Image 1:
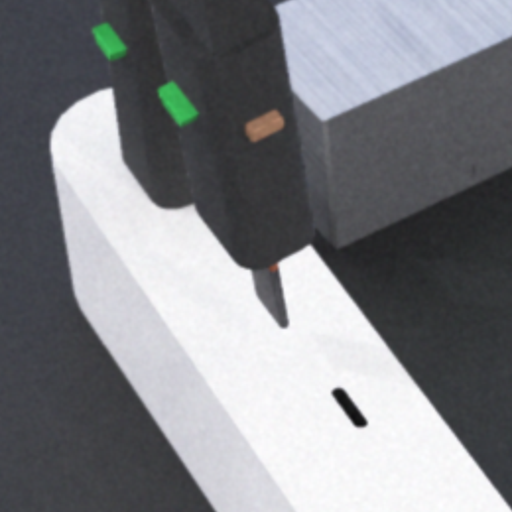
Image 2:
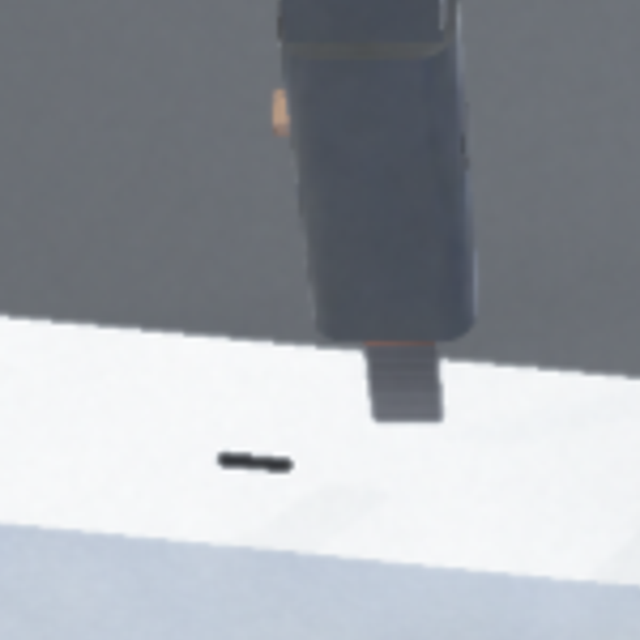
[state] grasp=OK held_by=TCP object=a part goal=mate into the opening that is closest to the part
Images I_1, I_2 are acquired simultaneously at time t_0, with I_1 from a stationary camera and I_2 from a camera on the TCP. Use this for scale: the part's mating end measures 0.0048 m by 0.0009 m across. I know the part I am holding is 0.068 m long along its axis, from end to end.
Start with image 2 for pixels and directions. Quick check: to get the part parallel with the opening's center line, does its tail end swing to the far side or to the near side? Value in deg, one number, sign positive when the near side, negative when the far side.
6.2
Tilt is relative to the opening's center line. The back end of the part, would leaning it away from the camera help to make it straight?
No
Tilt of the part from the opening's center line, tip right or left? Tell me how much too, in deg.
4.6° right
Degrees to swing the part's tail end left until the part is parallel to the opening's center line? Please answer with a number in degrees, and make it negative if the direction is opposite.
-4.6
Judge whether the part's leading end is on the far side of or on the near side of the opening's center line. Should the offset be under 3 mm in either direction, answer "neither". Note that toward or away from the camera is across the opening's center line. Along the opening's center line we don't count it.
neither
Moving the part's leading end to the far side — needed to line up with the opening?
No
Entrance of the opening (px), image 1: (349, 407)
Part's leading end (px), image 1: (272, 310)
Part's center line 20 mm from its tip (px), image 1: (242, 151)
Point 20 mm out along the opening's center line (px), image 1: (335, 228)
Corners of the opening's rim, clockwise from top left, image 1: (328, 390), (341, 385), (370, 424), (357, 430)
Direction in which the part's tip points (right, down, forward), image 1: [0.04, 0.60, 0.80]
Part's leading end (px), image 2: (408, 418)
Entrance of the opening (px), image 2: (254, 462)
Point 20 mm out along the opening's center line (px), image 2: (249, 284)
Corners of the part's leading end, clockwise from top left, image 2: (371, 412), (445, 413), (444, 424), (370, 424)
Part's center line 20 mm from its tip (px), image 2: (387, 206)
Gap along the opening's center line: 3.9 mm
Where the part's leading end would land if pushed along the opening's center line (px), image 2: (406, 451)
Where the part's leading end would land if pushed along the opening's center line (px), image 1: (276, 343)
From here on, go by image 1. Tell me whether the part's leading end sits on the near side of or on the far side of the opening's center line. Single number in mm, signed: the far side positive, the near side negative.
8.0
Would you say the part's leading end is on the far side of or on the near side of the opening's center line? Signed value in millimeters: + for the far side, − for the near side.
8.0
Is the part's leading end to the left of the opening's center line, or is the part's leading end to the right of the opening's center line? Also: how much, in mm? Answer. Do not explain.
5.5 mm left
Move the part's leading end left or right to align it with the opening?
Right
